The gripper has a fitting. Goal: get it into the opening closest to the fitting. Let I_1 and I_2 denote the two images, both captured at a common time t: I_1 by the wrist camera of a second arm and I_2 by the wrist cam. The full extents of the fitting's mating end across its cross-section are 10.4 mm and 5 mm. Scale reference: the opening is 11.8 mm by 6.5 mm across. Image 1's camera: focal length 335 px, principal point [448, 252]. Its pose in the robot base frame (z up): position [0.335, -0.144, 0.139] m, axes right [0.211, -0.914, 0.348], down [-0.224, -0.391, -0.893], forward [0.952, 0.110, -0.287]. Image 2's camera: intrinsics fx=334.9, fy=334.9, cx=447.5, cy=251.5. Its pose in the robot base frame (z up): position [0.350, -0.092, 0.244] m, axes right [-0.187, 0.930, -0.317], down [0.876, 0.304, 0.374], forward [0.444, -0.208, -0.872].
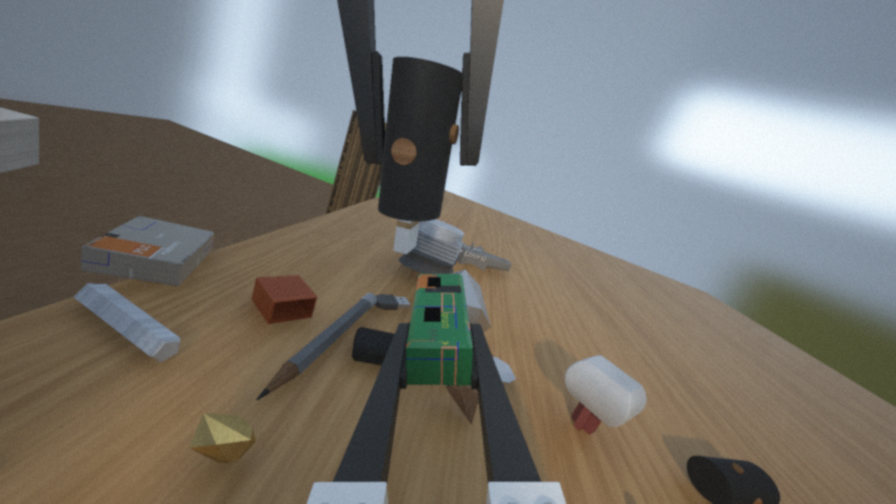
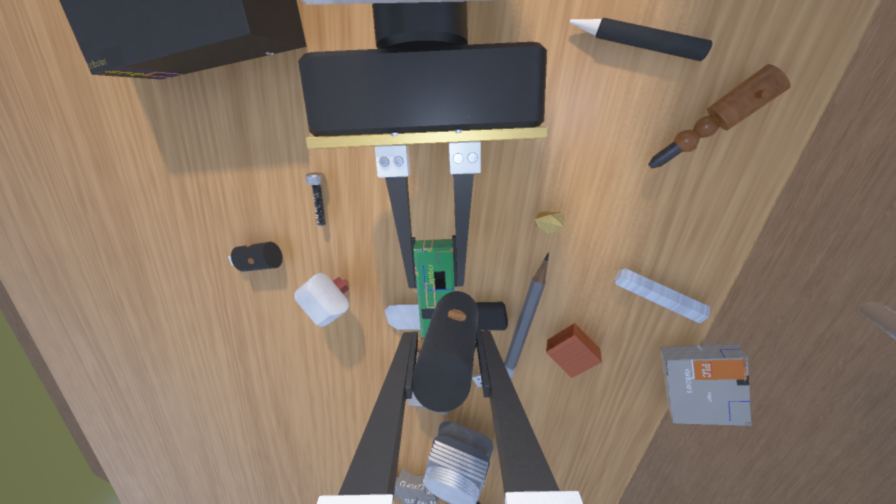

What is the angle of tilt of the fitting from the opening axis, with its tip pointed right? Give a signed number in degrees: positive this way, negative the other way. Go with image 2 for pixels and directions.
8.6
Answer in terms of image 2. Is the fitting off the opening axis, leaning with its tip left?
No
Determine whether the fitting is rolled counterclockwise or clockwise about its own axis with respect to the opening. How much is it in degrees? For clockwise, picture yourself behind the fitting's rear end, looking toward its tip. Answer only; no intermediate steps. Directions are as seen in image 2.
14.9° clockwise
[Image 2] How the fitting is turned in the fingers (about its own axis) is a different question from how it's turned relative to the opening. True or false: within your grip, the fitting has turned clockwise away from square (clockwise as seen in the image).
True
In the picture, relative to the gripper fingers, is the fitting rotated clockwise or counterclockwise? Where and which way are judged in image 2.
It's rotated clockwise.
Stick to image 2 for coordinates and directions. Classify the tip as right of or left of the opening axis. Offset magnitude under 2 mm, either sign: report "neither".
Right
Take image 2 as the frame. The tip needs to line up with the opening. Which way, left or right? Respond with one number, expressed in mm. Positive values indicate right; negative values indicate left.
-10.2
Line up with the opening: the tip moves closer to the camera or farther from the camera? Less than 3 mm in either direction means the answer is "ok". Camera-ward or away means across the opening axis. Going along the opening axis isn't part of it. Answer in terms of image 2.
ok
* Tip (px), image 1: [405, 248]
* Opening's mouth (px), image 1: [432, 313]
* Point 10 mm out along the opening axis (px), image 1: [432, 291]
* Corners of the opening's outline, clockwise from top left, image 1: [425, 306], [440, 306], [440, 321], [423, 321]
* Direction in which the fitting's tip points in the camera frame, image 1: [-0.17, 0.93, 0.34]
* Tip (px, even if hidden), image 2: [458, 301]
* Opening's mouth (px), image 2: [440, 280]
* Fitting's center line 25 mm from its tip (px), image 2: [452, 328]
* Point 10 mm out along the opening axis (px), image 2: [439, 288]
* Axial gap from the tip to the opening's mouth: 27.7 mm
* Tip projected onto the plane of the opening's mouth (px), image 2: [457, 278]
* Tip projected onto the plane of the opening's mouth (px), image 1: [406, 314]
